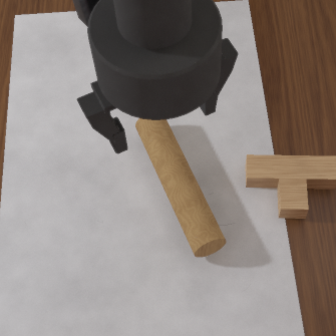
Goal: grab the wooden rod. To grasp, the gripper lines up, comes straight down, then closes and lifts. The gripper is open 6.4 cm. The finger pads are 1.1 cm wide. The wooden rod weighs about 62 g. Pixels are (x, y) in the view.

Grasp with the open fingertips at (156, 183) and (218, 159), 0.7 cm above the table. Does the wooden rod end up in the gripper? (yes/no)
yes
